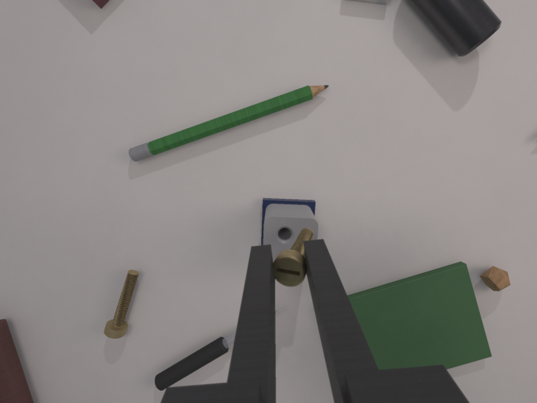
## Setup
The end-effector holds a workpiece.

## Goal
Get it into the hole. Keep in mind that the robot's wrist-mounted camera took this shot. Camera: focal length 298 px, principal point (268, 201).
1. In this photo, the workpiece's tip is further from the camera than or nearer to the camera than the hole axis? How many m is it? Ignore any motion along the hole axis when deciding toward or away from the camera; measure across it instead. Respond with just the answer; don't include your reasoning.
Nearer, 0.0003 m
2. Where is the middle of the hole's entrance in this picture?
(284, 234)
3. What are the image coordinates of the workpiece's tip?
(307, 234)
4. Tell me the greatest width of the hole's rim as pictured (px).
14 px
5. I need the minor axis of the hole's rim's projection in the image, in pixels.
13 px
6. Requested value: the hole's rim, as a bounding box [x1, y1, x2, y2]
[278, 228, 291, 241]
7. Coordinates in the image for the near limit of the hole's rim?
(283, 228)
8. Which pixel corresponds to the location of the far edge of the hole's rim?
(286, 241)
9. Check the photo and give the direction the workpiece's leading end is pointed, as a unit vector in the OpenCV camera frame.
[0.29, -0.23, 0.93]
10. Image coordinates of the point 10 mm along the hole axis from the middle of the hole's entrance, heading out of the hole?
(285, 240)
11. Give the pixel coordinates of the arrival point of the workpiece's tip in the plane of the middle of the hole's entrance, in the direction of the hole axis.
(305, 230)
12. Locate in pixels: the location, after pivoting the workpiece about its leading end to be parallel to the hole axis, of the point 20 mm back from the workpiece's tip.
(311, 246)
